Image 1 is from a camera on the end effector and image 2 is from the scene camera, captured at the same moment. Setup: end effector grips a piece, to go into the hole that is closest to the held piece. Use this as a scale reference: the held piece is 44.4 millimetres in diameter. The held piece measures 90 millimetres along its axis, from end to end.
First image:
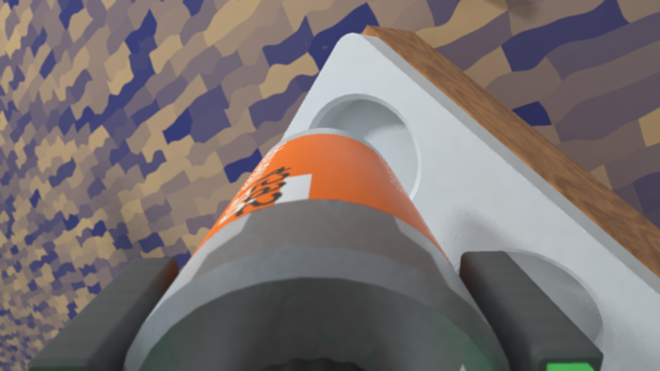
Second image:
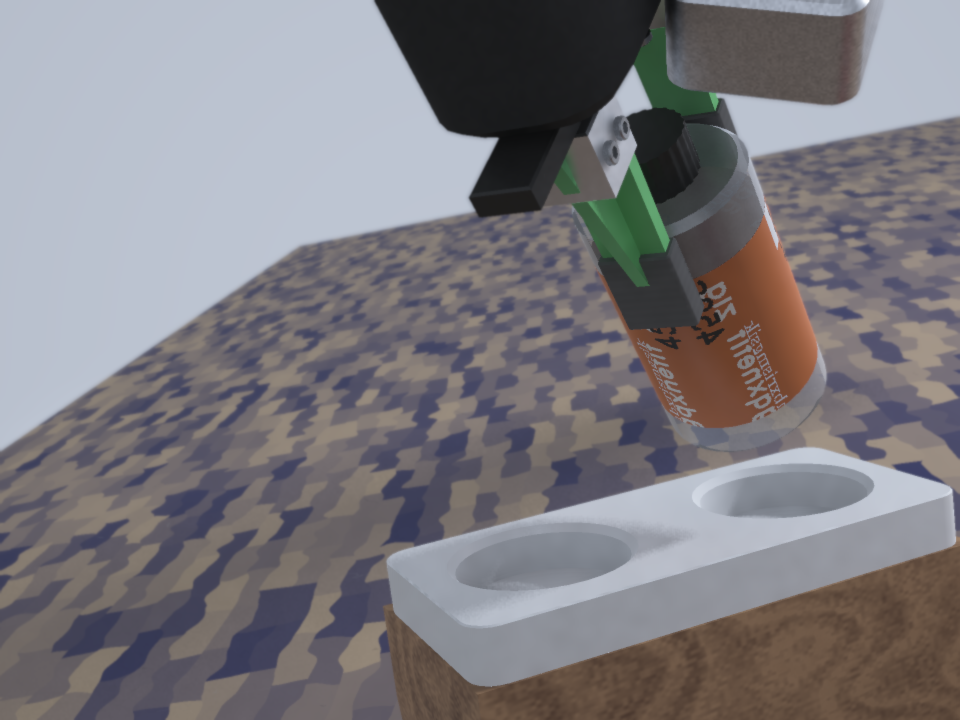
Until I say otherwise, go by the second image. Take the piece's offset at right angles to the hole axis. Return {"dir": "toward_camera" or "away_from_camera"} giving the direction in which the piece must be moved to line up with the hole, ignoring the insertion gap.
{"dir": "away_from_camera"}
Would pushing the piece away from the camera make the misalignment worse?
No
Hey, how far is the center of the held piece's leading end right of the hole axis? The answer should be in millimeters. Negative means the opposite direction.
-6.7
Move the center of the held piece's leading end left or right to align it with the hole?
Right
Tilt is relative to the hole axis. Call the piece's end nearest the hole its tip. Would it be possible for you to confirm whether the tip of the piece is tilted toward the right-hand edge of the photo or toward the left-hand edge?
It is tilted toward the right-hand edge.
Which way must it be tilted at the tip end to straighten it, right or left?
left
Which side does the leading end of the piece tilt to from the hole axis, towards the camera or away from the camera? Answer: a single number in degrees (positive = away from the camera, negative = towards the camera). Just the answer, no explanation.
32.3
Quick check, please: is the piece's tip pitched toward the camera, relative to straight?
No
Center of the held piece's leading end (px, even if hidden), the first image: [324, 198]
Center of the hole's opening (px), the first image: [357, 161]
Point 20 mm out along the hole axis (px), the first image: [326, 173]
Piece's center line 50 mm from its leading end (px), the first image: [321, 292]
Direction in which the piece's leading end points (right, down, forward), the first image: [0.00, -0.30, 0.95]
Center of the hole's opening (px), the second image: [781, 489]
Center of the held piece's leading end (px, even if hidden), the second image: [747, 394]
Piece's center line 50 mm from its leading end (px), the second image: [691, 261]
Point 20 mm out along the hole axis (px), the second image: [774, 419]
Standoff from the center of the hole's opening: 28.6 mm
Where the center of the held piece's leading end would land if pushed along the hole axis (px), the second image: [757, 494]
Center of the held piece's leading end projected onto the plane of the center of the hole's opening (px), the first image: [368, 177]
